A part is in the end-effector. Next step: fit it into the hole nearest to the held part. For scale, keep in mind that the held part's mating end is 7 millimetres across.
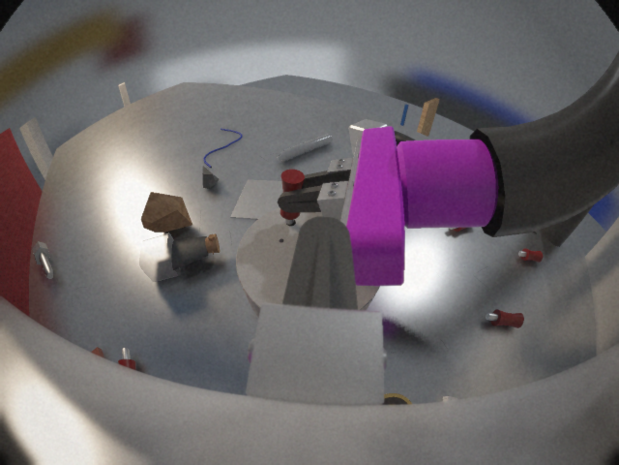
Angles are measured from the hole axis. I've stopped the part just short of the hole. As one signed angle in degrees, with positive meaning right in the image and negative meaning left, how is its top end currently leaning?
4°
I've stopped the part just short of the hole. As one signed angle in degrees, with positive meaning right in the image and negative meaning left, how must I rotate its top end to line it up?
-4°
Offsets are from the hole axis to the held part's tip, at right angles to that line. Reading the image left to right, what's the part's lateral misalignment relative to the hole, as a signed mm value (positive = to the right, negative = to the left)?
-1 mm
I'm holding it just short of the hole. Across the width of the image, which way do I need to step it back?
To the right.
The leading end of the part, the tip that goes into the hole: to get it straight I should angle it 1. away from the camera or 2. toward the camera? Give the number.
2
